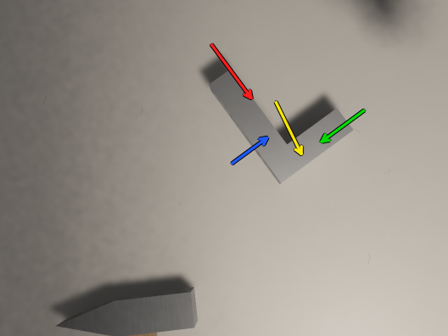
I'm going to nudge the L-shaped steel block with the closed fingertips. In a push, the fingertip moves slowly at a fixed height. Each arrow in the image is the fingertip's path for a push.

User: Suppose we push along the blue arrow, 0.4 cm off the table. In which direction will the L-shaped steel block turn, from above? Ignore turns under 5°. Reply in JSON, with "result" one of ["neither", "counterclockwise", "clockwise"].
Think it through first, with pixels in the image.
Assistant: The push goes from [232, 163] to [267, 137].
In the image, it goes mostly right.
The center of mass is at [276, 131].
The push's line passes through the center of mass.
Pushing right, through the center of mass, slides it with almost no turn.
Answer: {"result": "neither"}
